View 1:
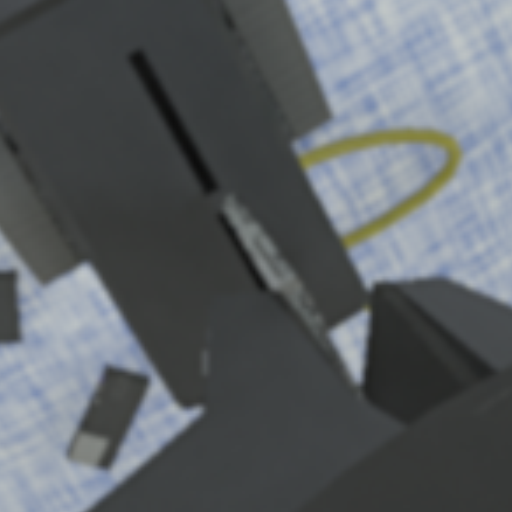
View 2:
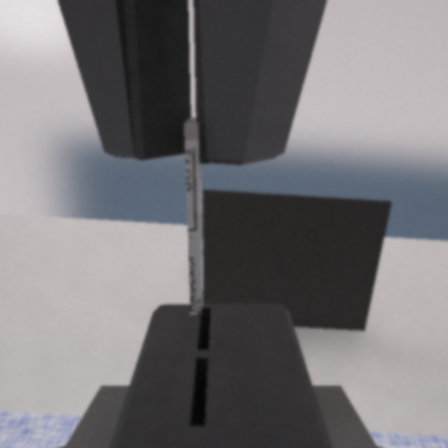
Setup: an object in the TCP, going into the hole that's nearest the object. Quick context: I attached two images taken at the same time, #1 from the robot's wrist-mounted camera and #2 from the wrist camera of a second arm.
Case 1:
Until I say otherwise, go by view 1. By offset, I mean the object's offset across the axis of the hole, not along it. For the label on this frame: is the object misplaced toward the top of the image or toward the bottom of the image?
Top
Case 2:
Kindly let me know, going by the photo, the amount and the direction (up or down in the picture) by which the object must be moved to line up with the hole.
Down, 6 mm
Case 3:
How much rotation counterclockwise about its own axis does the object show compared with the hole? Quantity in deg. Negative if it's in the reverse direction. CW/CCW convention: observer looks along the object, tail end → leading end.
1
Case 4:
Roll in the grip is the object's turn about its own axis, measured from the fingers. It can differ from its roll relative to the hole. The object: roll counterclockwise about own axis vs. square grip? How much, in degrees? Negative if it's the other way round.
31
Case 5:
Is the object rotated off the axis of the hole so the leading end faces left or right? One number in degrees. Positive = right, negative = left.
0
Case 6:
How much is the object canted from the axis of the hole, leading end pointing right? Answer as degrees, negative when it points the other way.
0
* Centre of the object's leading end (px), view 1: (266, 265)
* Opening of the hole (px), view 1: (259, 274)
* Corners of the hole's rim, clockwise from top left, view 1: (216, 214), (230, 206), (300, 331), (286, 339)
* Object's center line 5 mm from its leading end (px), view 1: (276, 278)
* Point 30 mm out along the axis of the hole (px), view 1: (319, 364)
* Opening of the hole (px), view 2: (204, 327)
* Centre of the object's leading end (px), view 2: (197, 294)
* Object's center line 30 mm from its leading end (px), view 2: (193, 132)
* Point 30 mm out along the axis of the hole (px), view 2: (202, 185)
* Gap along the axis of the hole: 10 mm
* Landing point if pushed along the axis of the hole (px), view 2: (198, 337)
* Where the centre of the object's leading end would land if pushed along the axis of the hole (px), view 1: (249, 240)
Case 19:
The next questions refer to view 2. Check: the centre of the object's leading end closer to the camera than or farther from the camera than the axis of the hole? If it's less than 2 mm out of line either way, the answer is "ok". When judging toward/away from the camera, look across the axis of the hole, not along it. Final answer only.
Closer
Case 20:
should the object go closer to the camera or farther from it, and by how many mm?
farther from the camera, 6 mm
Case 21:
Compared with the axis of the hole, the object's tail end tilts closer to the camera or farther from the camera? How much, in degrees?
0°
